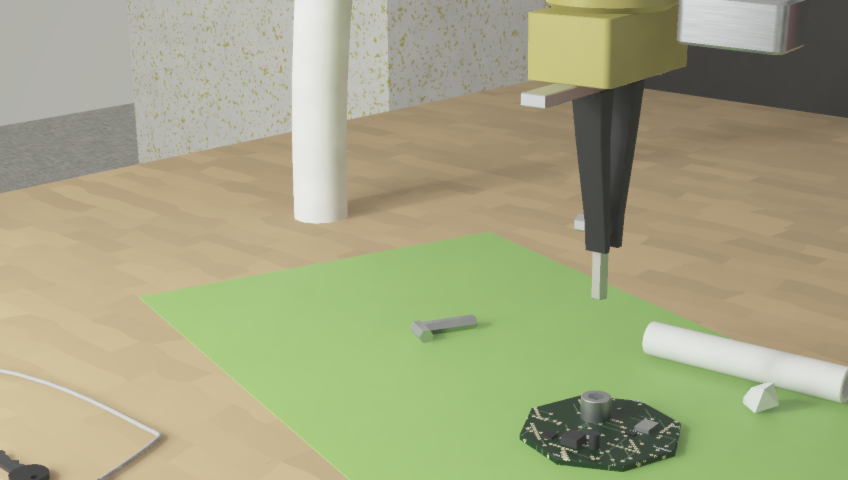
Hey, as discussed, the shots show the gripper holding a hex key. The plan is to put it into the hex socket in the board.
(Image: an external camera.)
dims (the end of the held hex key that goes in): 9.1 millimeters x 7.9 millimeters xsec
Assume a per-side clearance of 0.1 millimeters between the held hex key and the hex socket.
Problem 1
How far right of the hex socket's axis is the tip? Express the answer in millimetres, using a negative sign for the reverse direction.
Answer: 0.0
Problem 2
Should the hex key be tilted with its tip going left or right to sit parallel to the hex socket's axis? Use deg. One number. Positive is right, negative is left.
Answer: 0
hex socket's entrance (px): (596, 396)
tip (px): (599, 297)
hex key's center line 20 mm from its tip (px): (600, 260)
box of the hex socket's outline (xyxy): [588, 392, 604, 399]
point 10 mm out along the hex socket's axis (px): (596, 378)
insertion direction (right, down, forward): [0.01, 0.96, 0.30]
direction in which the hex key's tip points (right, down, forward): [0.01, 0.95, 0.30]
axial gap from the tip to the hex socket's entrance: 54.7 mm
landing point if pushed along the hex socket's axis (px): (596, 396)
